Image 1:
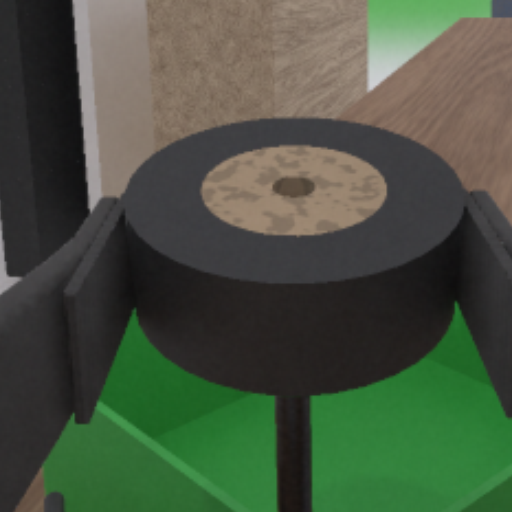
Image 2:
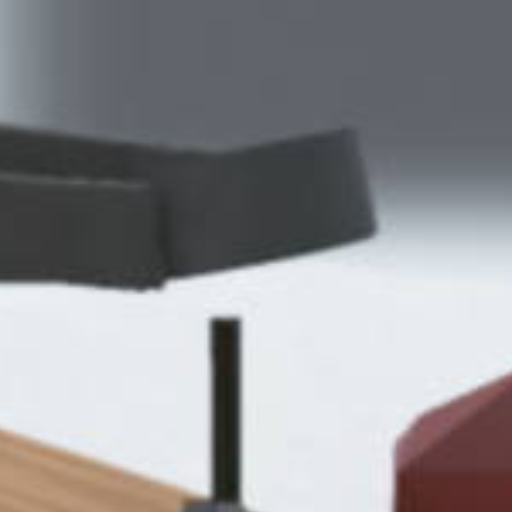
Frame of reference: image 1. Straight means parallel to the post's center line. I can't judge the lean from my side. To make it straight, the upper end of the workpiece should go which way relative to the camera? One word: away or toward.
away

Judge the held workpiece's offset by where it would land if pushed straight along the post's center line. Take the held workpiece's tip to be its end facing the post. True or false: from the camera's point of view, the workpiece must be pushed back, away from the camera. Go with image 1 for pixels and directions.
False

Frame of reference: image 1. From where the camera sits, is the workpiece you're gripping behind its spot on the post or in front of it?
Behind

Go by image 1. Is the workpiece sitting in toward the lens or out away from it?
out
